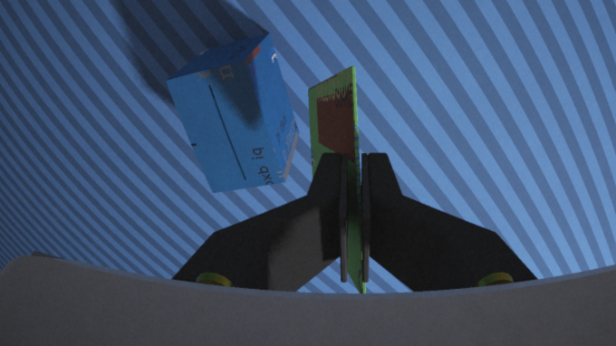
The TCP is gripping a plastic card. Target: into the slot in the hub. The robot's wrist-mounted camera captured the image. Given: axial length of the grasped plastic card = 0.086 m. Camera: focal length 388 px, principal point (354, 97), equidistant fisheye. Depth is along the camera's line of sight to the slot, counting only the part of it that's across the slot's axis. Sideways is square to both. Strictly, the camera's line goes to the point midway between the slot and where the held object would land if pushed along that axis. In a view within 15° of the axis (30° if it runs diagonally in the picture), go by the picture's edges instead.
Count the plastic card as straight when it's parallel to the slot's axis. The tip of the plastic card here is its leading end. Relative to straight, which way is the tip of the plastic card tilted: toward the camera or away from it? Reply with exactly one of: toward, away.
away
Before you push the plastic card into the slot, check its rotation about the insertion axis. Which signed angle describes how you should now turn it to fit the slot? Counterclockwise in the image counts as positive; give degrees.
+13°
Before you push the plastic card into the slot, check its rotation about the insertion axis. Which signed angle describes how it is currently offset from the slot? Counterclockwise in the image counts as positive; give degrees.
-13°
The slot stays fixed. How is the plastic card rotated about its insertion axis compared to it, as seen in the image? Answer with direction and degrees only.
clockwise 13 degrees
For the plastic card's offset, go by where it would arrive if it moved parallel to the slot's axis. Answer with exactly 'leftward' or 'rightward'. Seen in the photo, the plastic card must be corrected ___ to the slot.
leftward
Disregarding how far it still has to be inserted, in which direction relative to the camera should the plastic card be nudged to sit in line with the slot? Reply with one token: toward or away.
away
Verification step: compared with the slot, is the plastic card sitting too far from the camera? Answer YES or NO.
NO
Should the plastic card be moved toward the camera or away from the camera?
away from the camera
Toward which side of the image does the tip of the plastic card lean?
Left
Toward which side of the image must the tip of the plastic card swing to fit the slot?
Right
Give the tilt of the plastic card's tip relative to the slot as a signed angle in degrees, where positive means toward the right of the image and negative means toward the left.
-2°
